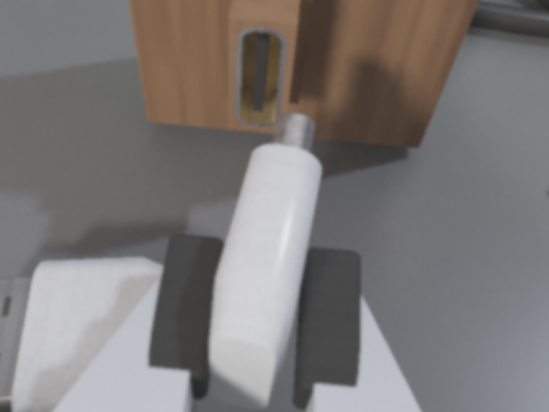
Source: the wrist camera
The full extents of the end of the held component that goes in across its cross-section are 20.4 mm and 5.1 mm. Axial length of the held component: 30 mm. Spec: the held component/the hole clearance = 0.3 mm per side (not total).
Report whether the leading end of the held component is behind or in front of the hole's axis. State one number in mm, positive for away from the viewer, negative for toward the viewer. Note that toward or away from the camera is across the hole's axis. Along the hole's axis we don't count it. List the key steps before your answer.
Leading end at (291, 160), hole at (259, 81)
Gap along the axis ≈ 11.7 mm
Pushed straight in, it lands at (296, 97)
Its miss has a component of 12.0 px away from the viewer
Scale that way ≈ 4.28 px/mm
Offset = 12.0 / 4.28 = 2.8 mm
Answer: 2.8
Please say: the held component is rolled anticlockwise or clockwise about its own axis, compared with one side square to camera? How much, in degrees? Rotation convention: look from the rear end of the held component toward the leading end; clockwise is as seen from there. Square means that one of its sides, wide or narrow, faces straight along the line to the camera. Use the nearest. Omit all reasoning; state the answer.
anticlockwise, 3°
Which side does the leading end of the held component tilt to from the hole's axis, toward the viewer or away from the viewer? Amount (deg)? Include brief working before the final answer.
If it were straight, the held component would be seen about 56° from end-on
It's seen about 52° from end-on
Its rear end leans 56 - 52 = 4° toward the viewer, so its leading end points away from the viewer
Answer: away, 4°
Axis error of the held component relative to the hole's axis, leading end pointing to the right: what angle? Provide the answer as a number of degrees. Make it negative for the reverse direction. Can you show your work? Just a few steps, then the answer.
Leading end at (291, 160)
30 mm back along its center line: (241, 372)
If it were straight, that would be at (273, 383)
The difference has a component of 33.4 px to the left
At about 9.07 px/mm, that's 33.4 / 9.07 = 3.7 mm
Its rear end leans asin(3.7 / 30) = 7° that way, so its leading end points to the right
Answer: 7
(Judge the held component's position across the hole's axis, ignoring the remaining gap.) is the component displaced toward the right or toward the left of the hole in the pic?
toward the right
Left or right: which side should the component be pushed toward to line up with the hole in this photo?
left
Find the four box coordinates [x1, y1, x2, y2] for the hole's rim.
[240, 31, 281, 124]
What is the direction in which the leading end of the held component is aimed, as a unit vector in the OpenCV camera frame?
[0.19, -0.70, 0.68]
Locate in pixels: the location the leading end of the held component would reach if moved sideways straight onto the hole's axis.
(251, 145)
